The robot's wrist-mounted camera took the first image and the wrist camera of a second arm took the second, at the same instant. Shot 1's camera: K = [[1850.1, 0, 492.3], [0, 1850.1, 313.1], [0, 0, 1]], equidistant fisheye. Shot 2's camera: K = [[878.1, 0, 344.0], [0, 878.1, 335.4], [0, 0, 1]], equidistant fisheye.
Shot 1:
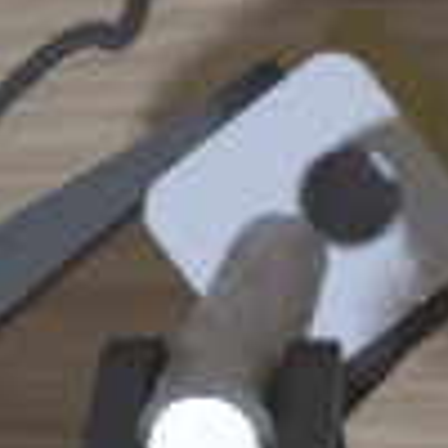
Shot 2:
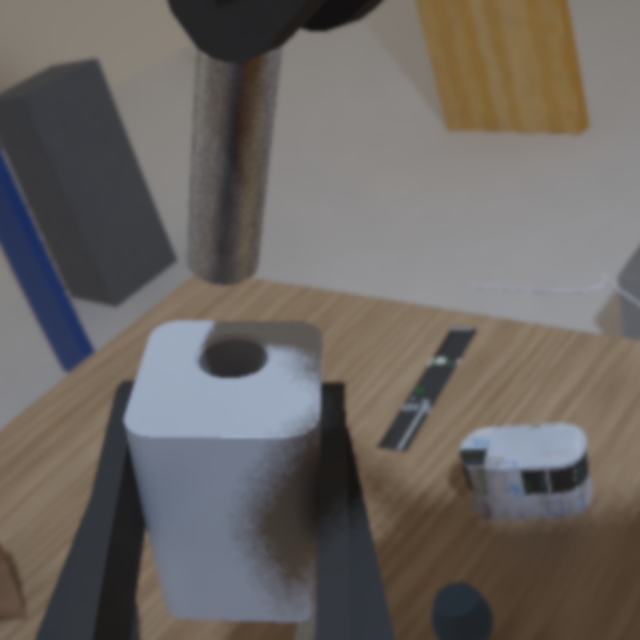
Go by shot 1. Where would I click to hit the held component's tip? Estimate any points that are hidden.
(279, 258)
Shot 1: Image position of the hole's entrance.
(349, 196)
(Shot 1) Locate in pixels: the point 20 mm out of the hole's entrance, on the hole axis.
(343, 197)
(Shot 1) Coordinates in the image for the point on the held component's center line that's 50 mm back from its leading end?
(218, 412)
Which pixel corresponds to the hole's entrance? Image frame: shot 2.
(233, 355)
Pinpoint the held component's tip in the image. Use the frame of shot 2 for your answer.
(222, 267)
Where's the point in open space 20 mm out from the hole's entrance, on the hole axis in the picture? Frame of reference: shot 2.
(224, 250)
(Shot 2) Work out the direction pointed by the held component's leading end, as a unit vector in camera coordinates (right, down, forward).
[-0.14, 0.73, 0.67]
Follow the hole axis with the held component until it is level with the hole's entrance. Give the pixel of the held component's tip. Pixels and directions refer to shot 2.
(232, 388)
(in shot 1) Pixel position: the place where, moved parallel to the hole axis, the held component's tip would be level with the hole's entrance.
(293, 250)
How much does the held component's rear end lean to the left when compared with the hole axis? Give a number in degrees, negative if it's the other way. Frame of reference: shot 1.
2
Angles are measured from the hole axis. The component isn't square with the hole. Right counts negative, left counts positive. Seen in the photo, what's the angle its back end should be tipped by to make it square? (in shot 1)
-2°
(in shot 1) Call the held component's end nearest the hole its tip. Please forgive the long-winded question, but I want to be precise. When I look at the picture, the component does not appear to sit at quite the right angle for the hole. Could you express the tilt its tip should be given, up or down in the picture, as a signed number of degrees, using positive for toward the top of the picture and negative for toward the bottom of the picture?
-12°
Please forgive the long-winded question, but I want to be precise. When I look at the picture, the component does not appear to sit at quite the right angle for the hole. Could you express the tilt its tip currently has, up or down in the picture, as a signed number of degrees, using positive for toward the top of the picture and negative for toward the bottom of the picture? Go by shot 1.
+12°
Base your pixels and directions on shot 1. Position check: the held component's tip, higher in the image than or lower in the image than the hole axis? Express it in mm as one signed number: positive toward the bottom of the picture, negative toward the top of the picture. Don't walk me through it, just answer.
6.3
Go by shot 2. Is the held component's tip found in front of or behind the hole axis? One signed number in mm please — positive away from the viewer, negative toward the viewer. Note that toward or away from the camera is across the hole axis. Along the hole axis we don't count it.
-9.1
